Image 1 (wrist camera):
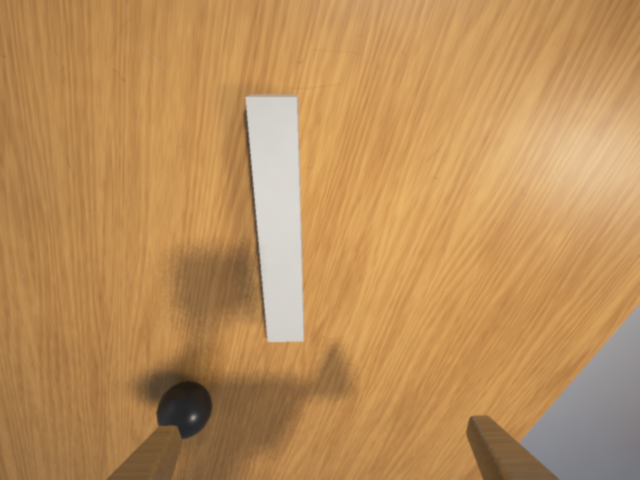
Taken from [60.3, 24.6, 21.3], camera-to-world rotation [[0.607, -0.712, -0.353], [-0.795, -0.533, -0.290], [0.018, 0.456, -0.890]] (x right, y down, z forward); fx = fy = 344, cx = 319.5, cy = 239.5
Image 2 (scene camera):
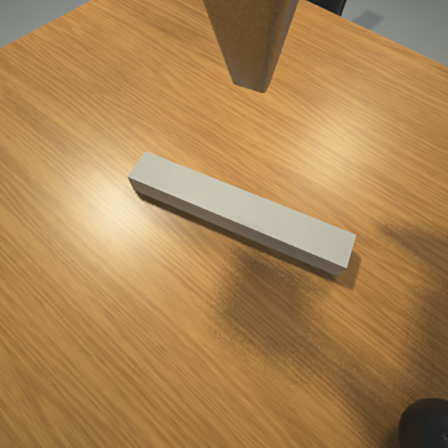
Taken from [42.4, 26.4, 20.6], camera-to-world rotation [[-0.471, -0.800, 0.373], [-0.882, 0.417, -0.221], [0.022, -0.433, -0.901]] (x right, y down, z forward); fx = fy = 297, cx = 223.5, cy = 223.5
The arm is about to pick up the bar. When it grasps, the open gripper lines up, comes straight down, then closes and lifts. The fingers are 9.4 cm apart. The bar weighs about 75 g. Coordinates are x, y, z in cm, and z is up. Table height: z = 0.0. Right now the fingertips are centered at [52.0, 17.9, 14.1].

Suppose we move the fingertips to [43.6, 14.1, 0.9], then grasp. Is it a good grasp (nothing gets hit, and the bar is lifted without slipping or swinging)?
No.
